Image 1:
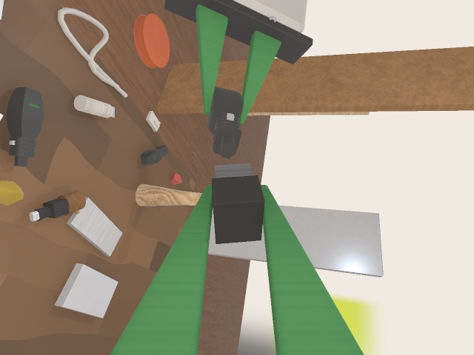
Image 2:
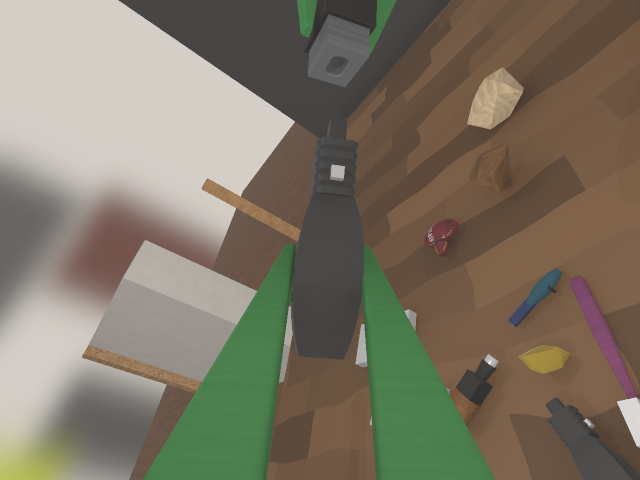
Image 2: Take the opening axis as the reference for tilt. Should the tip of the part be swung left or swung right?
It should be swung left.
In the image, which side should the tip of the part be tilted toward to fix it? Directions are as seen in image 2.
Left
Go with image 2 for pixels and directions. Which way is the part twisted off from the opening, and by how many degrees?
Counterclockwise, 15°
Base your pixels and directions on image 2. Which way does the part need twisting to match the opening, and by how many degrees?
Clockwise, 15°
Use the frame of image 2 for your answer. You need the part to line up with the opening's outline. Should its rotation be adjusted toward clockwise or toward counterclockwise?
It should be adjusted toward clockwise.
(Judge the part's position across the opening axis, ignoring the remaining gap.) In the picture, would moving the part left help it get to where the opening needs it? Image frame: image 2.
Yes
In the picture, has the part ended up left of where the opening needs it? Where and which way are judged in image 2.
No
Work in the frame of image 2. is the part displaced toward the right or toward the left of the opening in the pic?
toward the right
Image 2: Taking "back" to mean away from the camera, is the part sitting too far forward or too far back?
too far forward
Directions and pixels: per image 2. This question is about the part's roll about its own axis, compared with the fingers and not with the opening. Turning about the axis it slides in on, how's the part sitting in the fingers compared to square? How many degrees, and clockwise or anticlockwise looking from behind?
8 degrees clockwise
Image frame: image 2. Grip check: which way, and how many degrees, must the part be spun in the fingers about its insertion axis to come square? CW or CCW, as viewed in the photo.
CCW 8°
